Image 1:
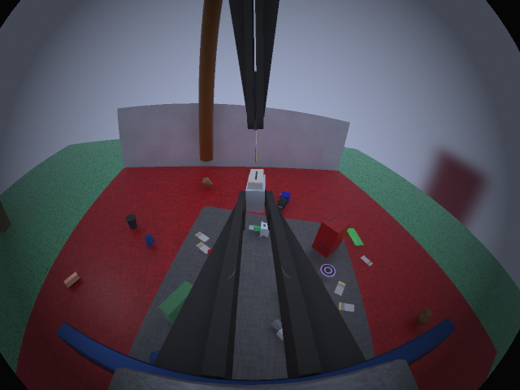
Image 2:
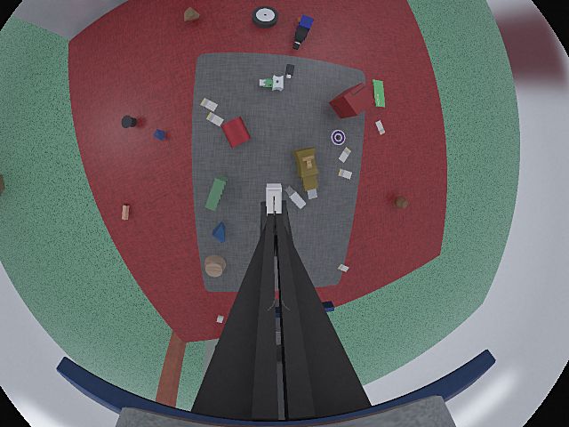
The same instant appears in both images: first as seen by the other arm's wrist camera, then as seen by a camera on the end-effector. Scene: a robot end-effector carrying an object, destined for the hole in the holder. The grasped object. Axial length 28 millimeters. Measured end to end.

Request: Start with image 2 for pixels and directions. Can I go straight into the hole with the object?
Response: Yes. It's lined up and straight, so push it straight in.
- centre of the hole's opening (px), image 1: (256, 175)
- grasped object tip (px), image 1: (256, 158)
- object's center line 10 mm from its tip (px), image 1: (256, 145)
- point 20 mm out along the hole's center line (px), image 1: (256, 148)
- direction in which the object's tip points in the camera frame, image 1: [0.01, 0.87, 0.49]
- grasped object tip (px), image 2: (274, 209)
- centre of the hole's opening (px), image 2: (274, 204)
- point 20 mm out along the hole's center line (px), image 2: (274, 212)
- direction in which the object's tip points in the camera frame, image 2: [-0.02, -0.32, 0.95]
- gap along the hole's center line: 12.6 mm
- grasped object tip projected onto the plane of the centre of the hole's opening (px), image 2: (274, 204)
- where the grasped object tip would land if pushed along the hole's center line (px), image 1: (256, 175)
